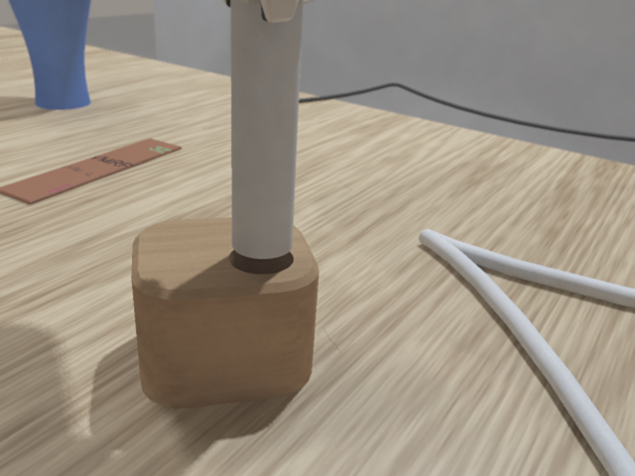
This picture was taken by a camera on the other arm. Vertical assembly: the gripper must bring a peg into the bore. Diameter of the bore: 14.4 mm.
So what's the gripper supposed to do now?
It's lined up and straight, so guide it straight in.
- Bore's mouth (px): (261, 257)
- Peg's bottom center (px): (262, 244)
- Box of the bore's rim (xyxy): [228, 243, 293, 274]
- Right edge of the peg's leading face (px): (292, 244)
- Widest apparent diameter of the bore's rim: 65 px
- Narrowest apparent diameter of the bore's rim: 31 px
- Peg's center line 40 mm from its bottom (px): (265, 56)
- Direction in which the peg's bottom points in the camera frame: [-0.06, 0.89, 0.44]
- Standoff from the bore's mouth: 0.0034 m
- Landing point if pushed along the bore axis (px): (261, 258)
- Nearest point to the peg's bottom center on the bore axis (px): (261, 244)
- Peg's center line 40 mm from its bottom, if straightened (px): (266, 56)
